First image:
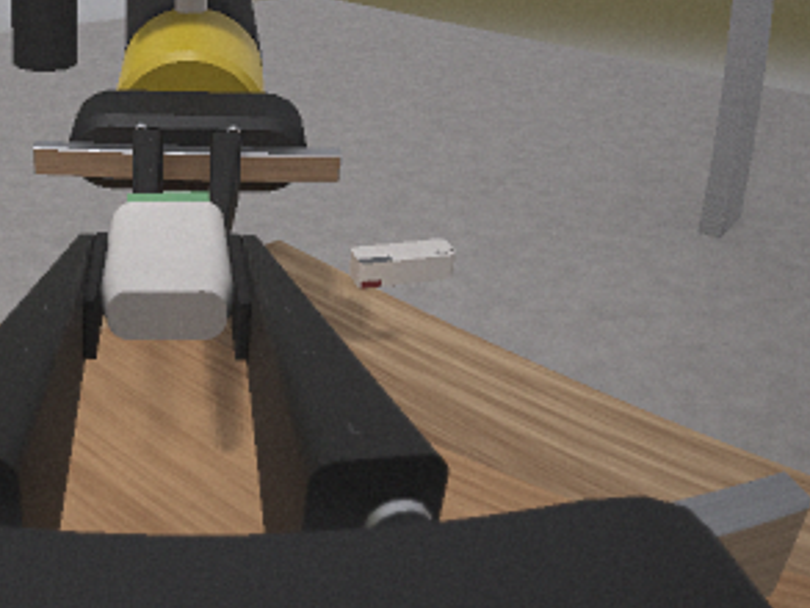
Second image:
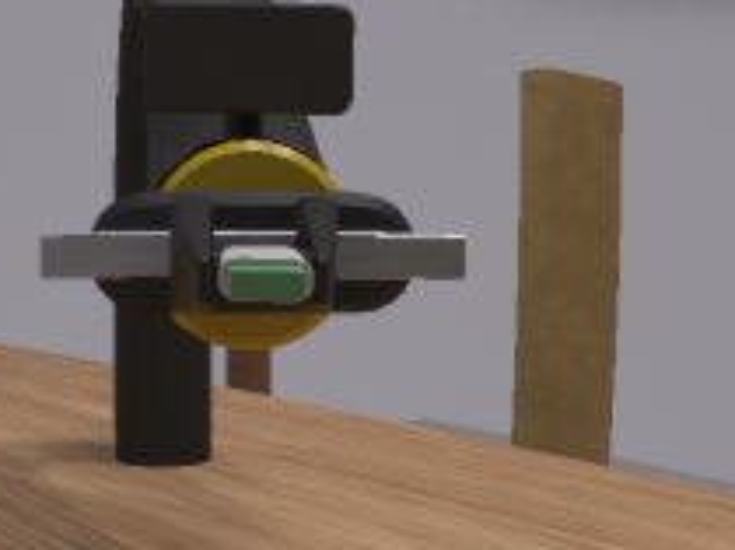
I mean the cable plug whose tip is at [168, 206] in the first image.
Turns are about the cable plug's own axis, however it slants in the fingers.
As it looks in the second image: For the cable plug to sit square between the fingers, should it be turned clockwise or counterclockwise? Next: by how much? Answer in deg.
counterclockwise, 1°
